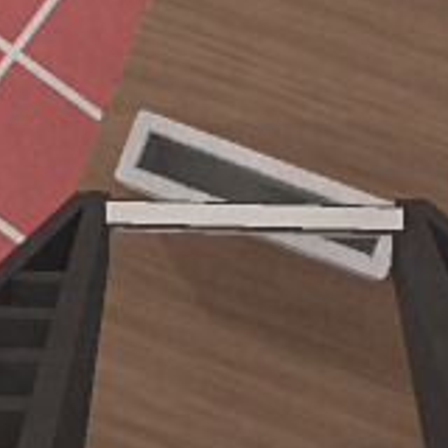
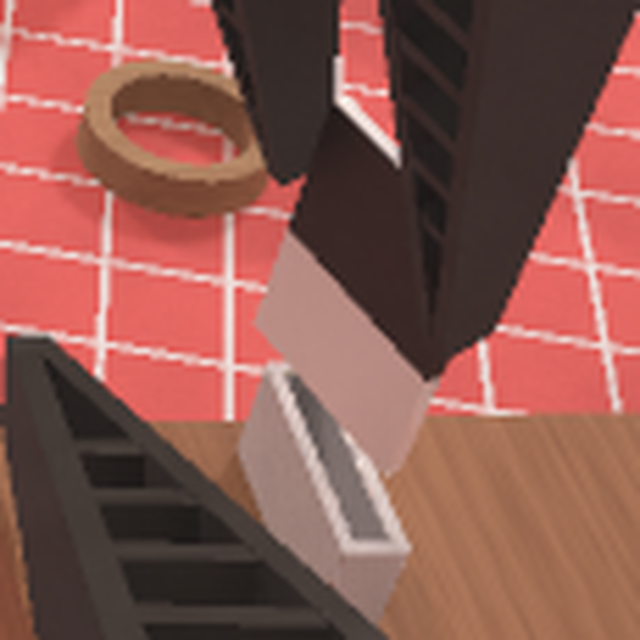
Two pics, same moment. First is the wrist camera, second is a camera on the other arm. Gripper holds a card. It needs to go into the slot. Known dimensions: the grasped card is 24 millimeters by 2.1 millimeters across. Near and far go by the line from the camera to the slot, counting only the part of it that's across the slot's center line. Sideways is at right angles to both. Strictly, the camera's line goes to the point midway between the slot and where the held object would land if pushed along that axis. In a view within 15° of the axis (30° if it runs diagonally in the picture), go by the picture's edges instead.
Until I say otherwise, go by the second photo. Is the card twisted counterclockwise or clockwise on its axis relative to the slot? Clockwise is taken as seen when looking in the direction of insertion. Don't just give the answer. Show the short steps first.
Across its bottom, its midline runs from x=260, y=322 to x=391, y=475
Matched to the slot, that would run from x=293, y=317 to x=357, y=481
So it's rolled about 19° counterclockwise
Answer: Counterclockwise
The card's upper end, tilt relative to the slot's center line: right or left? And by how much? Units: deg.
Right, 1°
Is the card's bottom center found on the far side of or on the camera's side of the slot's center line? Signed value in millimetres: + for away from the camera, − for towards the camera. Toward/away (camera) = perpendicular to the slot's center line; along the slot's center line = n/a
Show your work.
Bottom at x=324, y=396, slot at x=335, y=453
Gap along the axis ≈ 8.7 mm
Pushed straight in, it lands at x=303, y=453
Its miss has a component of 11.3 px towards the camera
Scale that way ≈ 6.03 px/mm
Offset = 11.3 / 6.03 = 1.9 mm
Answer: -1.9
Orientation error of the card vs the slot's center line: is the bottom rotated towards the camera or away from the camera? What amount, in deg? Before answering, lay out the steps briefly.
Bottom at x=324, y=396
20 mm back along its center line: x=377, y=261
If it were straight, that would be at x=377, y=253
The difference has a component of 6.7 px towards the camera
At about 5.96 px/mm, that's 6.7 / 5.96 = 1.1 mm
Its upper end leans asin(1.1 / 20) = 3° that way, so its bottom points away from the camera
Answer: Away, 3°
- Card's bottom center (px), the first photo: x=245, y=223
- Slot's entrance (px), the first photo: x=261, y=193
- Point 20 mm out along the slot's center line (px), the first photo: x=257, y=178
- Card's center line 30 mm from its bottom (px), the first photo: x=253, y=216
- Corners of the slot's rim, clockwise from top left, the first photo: x=150, y=131, x=387, y=220, x=373, y=256, x=136, y=167
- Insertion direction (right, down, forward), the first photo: [0.07, 0.03, 1.00]
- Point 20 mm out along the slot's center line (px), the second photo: x=387, y=317
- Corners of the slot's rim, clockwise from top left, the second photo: x=284, y=373, x=317, y=372, x=390, y=539, x=355, y=540
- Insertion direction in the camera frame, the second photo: [-0.09, 0.72, 0.69]
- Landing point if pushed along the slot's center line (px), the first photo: x=247, y=227
